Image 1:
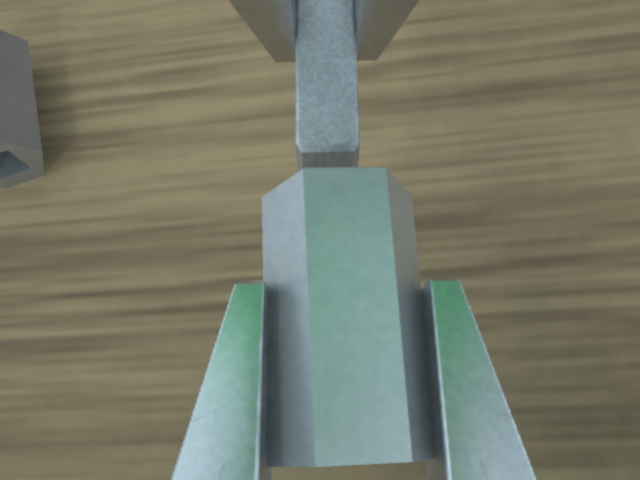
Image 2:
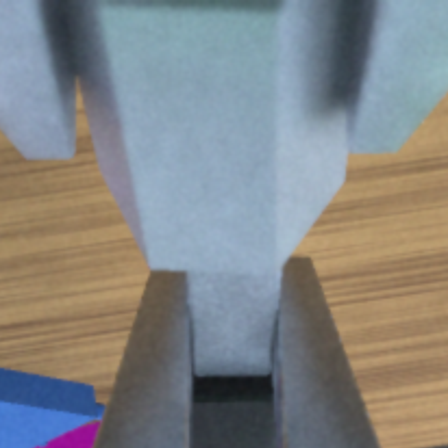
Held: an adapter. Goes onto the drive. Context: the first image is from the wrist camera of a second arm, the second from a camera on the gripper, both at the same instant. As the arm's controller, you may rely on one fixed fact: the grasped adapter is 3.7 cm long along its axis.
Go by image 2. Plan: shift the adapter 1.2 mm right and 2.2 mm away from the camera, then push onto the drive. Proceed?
Not yet. Swing the adapter's back end 2.1° right, pivoting on its leading end. Twist it 24.6° clockwise, as seen from its back end. Then make that move, and push it straight on.
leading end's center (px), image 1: x=337, y=194
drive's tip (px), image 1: x=327, y=163
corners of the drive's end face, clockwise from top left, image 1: x=300, y=152, x=355, y=151, x=353, y=173, x=303, y=174
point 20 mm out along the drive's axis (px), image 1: x=330, y=291
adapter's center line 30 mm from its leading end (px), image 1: x=350, y=407
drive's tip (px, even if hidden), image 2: x=234, y=188
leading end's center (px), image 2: x=221, y=176
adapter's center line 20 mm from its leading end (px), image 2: x=211, y=40
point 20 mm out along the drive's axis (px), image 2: x=237, y=63
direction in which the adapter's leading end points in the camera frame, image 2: [0.06, 0.26, 0.96]
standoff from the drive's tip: 6.0 mm
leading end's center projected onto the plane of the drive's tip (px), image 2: x=221, y=209
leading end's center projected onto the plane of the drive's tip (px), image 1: x=336, y=156

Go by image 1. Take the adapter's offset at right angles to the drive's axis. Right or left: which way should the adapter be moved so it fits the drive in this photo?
left
